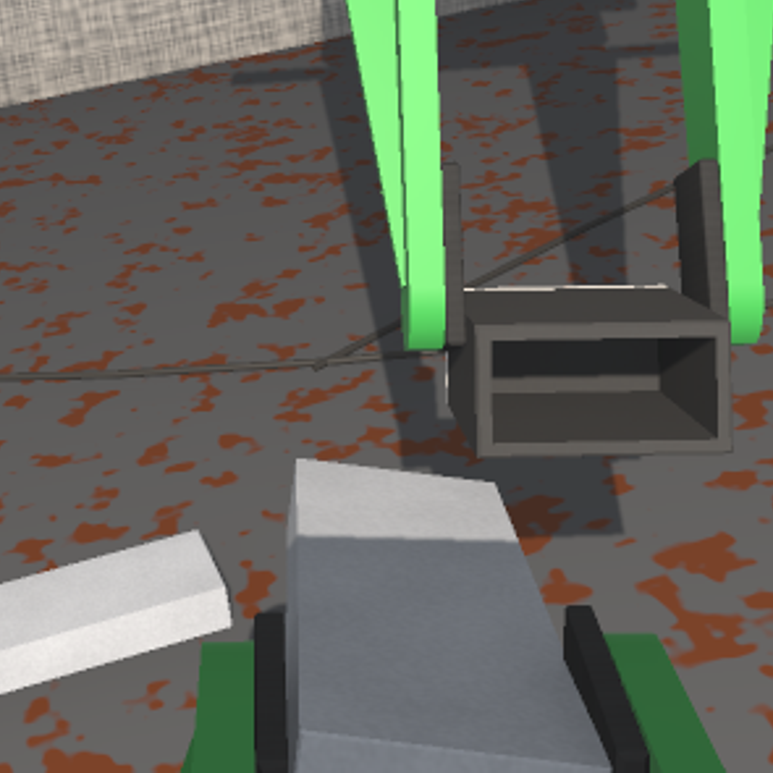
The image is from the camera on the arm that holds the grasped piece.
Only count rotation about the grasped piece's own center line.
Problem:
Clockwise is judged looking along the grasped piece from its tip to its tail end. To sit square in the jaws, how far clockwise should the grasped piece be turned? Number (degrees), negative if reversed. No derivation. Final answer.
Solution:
8
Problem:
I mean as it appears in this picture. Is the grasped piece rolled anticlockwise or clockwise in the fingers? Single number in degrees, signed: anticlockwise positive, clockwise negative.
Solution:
-8
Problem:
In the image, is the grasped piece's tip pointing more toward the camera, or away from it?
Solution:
Away
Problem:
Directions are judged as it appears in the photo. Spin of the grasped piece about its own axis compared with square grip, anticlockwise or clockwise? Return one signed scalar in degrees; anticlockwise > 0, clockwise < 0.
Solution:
-8
